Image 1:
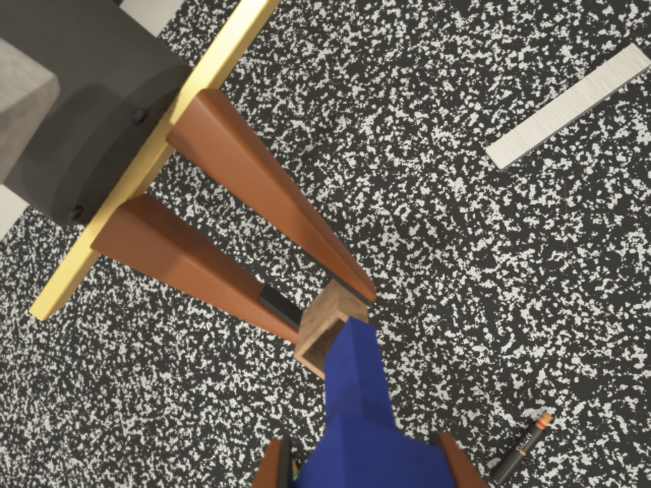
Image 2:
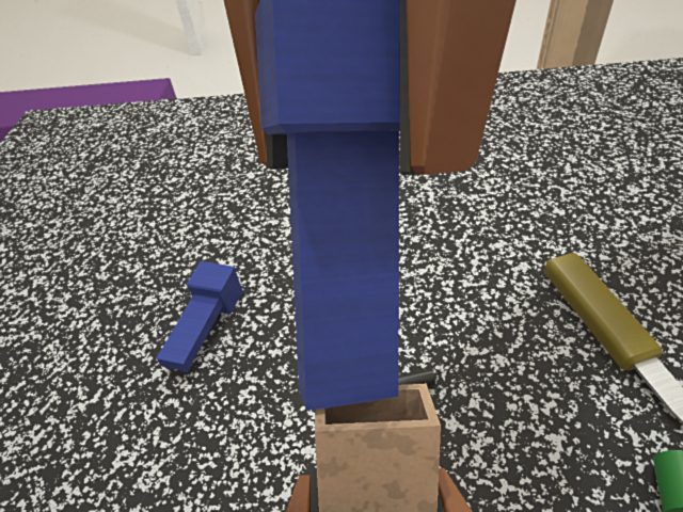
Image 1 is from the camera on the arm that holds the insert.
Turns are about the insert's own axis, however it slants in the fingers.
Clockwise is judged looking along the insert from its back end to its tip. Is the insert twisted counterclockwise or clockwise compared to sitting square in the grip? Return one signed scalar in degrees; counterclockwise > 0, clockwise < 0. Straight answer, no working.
-28
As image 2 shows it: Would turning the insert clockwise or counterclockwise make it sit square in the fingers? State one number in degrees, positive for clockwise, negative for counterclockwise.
-28
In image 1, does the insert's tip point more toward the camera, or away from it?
away
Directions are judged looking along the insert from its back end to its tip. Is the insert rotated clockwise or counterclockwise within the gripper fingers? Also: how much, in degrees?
clockwise, 28°
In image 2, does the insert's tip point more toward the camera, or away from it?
away
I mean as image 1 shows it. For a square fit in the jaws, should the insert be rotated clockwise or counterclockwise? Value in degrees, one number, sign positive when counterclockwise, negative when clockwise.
28
